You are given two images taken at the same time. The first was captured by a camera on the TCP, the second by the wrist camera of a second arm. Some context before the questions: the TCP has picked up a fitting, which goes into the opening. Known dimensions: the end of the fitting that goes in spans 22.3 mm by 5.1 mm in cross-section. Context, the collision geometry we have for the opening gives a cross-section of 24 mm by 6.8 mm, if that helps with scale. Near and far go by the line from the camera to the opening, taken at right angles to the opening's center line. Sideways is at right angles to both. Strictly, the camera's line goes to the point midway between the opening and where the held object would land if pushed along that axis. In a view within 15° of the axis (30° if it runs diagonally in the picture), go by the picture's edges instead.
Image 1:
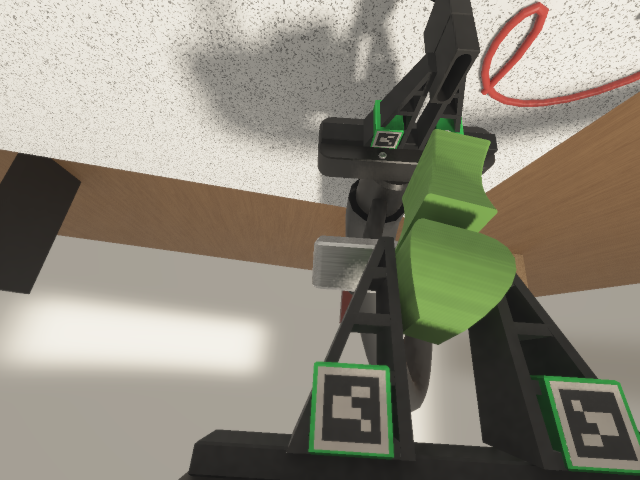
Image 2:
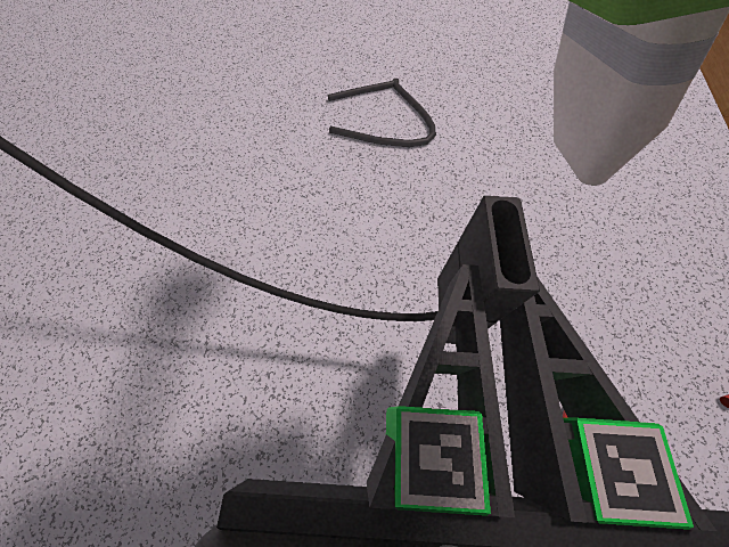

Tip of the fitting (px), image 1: (441, 144)
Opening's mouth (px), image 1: (452, 79)
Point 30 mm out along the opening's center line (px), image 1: (460, 133)
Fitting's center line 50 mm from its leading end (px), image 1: (436, 232)
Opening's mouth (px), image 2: (509, 239)
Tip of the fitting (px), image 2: (577, 158)
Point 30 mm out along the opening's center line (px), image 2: (597, 133)
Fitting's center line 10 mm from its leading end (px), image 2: (604, 81)
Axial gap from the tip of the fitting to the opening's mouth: 30.7 mm
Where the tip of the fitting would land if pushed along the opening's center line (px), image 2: (492, 261)
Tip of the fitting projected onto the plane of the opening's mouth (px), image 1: (435, 91)

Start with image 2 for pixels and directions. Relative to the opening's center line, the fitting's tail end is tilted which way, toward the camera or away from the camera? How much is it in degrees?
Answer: Away, 2°

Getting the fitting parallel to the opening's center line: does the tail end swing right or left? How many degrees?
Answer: Right, 19°

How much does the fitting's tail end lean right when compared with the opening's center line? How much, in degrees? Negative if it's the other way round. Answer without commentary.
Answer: -19

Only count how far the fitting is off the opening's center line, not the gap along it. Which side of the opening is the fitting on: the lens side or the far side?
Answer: the lens side

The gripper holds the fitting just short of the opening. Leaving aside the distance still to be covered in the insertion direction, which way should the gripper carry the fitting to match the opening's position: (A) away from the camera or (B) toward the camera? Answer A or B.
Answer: A

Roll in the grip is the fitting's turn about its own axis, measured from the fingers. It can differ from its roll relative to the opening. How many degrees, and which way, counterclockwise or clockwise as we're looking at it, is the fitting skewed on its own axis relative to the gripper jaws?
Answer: 2 degrees clockwise

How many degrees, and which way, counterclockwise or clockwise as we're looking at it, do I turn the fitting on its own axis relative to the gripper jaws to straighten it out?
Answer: 2 degrees counterclockwise

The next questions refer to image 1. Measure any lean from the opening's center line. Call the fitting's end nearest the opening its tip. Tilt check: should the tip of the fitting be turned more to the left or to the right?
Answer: left

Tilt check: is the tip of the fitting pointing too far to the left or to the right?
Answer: right
